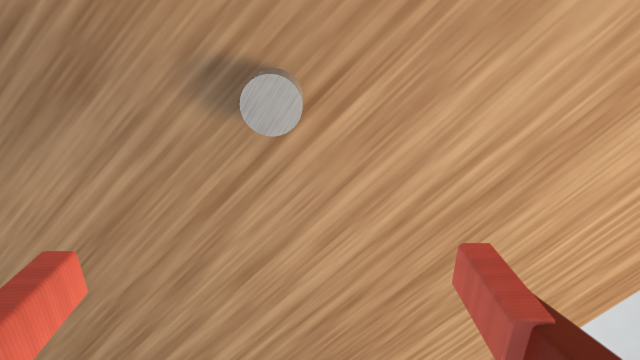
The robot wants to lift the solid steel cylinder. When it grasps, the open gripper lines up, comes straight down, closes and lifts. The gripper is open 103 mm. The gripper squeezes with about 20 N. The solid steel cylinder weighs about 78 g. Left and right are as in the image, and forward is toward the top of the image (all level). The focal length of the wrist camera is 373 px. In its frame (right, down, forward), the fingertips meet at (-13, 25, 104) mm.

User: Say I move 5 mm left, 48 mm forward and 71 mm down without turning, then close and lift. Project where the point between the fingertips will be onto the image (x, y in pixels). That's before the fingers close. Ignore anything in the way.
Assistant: (266, 63)

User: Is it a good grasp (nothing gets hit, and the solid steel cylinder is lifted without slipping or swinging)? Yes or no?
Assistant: No

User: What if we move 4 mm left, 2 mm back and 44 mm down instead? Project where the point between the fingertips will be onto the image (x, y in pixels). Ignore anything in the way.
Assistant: (270, 205)

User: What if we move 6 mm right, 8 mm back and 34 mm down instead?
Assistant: (296, 229)

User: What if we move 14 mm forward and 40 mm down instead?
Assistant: (278, 169)

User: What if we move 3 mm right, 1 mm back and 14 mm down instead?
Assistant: (286, 242)
